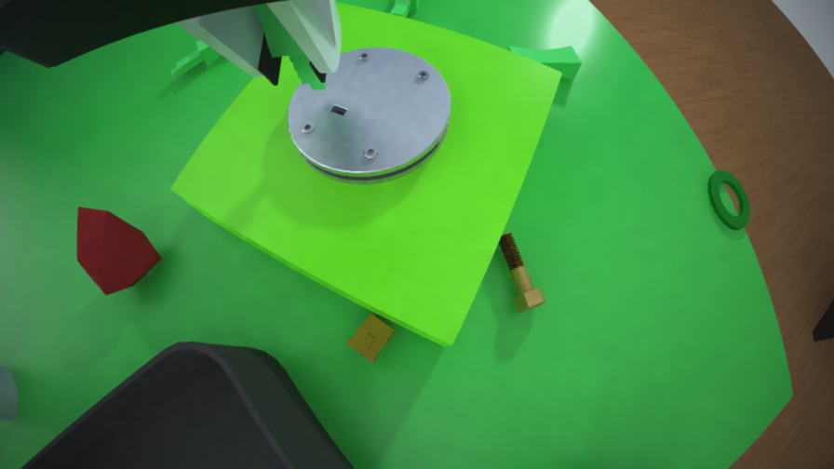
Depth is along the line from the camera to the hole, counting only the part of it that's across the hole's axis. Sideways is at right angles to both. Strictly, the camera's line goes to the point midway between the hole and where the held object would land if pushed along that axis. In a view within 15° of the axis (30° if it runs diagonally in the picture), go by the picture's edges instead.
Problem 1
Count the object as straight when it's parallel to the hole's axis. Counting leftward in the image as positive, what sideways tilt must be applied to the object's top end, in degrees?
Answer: -4°
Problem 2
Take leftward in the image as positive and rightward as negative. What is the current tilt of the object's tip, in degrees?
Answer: -4°
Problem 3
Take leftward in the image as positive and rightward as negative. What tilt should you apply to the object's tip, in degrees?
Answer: 4°
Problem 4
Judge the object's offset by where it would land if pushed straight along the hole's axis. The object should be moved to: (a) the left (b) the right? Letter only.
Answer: b
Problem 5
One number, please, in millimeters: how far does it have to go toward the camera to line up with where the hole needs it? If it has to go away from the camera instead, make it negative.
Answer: +8.7 mm
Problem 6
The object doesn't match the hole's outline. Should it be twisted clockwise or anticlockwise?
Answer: clockwise
